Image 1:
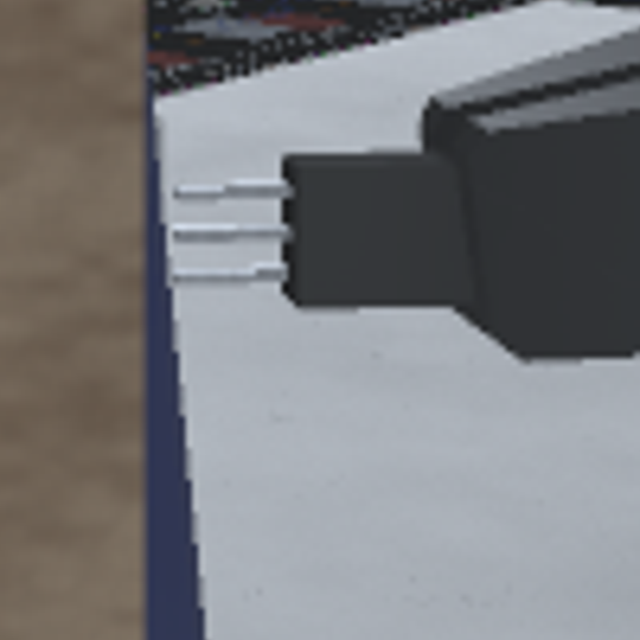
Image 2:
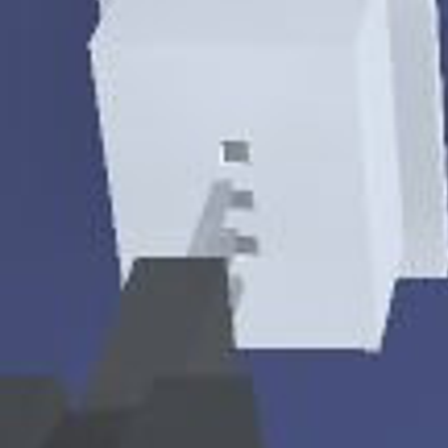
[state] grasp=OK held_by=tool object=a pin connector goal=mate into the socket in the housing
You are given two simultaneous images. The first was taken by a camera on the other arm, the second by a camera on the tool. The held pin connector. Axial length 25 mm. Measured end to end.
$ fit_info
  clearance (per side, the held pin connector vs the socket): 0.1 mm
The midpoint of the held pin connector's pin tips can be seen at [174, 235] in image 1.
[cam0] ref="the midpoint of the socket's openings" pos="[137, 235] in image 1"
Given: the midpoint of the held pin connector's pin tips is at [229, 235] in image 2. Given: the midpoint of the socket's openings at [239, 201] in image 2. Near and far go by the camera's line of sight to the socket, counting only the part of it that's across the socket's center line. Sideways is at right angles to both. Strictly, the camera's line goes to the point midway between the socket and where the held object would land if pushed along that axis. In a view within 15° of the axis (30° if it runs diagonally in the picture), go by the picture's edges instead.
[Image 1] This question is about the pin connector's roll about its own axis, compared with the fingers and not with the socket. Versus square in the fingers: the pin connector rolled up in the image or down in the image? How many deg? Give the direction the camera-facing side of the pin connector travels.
0 degrees
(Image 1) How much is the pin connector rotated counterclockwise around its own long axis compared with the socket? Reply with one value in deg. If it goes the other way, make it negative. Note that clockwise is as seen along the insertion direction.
0
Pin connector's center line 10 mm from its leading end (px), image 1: [337, 230]
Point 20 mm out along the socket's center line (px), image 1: [460, 225]
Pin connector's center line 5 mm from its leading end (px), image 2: [203, 307]
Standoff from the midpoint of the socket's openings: 2.3 mm
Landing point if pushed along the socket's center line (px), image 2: [240, 203]
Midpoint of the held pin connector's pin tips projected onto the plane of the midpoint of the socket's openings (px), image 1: [136, 236]
